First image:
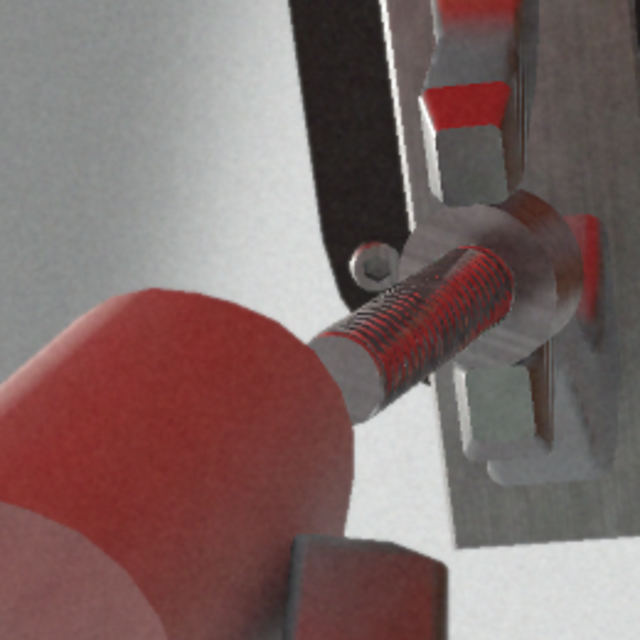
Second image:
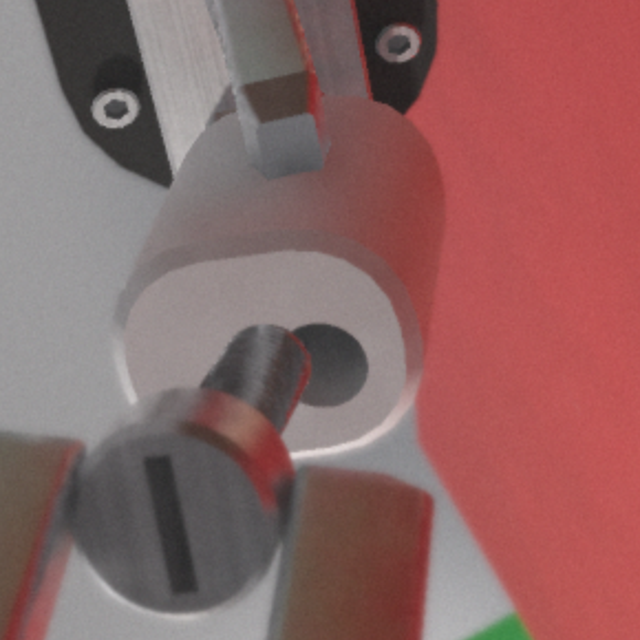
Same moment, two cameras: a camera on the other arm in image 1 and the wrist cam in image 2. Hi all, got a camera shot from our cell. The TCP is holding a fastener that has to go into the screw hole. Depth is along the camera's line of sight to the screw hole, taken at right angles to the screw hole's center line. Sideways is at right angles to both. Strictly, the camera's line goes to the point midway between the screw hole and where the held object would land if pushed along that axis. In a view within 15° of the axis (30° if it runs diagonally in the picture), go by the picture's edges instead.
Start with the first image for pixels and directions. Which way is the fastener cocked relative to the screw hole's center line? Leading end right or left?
Left
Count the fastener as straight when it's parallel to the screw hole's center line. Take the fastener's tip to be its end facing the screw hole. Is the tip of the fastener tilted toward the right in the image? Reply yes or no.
no
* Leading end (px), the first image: [338, 379]
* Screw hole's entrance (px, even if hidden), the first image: [183, 406]
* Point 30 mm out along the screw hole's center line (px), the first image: [342, 237]
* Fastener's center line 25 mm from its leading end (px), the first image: [501, 269]
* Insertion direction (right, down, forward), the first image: [-0.28, 0.29, -0.91]
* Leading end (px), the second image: [267, 365]
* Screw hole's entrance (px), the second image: [320, 365]
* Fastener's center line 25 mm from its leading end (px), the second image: [176, 515]
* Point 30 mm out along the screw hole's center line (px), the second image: [258, 613]
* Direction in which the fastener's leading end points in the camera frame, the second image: [0.11, -0.23, 0.97]
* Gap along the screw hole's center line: 10.6 mm
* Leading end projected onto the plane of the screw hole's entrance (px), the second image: [289, 293]
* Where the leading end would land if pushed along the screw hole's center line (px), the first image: [282, 451]
